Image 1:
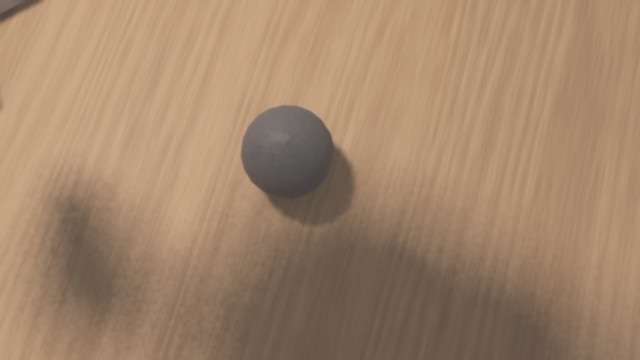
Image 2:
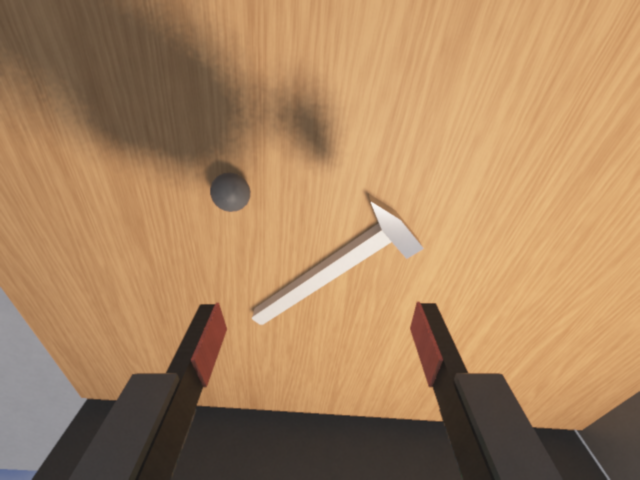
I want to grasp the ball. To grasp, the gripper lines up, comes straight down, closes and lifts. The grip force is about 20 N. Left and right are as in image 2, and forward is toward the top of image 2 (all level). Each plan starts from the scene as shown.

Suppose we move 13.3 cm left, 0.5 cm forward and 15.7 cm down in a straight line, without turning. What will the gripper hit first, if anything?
The ball

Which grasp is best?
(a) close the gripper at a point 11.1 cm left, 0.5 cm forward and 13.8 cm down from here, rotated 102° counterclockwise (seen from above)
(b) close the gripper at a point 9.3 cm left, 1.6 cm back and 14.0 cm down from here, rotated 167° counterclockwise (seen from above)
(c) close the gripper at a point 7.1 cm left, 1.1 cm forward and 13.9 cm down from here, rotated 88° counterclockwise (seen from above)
(c)

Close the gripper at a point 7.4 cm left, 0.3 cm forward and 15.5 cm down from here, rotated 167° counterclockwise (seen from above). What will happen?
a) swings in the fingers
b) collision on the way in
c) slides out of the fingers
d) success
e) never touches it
d
